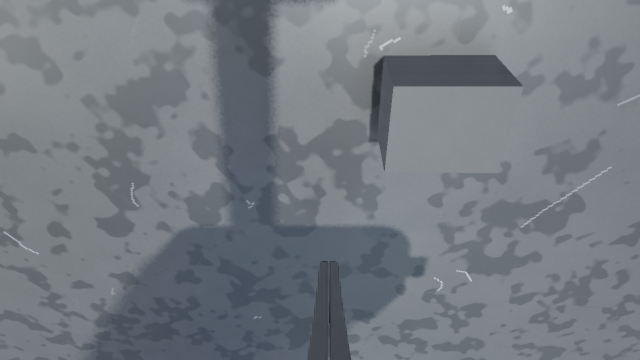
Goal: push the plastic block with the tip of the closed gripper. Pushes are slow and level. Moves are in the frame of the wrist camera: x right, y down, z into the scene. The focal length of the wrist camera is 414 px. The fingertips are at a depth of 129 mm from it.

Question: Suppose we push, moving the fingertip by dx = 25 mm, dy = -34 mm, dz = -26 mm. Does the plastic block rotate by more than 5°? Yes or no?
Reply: No
